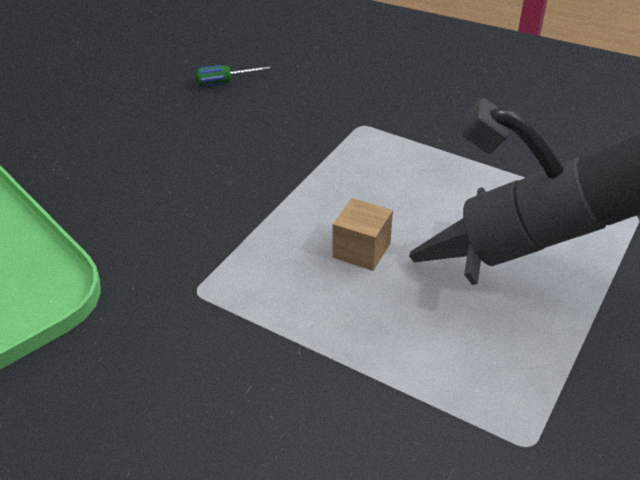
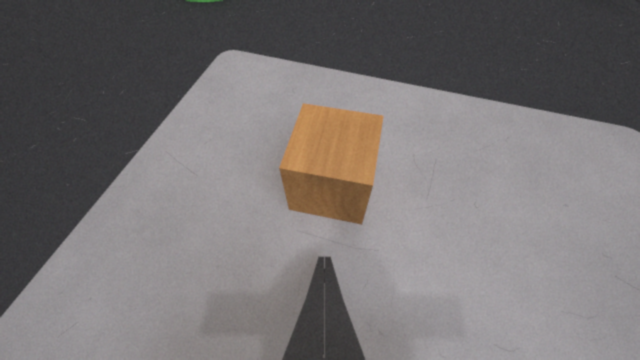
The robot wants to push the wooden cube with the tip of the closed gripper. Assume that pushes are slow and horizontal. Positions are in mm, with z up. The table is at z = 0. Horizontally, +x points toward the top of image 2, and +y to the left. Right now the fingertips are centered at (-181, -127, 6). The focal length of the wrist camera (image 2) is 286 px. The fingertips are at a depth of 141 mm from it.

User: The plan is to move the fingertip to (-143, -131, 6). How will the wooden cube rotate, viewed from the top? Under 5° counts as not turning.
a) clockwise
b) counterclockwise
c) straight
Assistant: c

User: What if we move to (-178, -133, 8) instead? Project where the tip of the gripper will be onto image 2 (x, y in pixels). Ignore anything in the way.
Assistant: (337, 256)

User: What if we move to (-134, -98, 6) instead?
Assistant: (274, 181)

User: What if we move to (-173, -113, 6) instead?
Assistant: (297, 247)
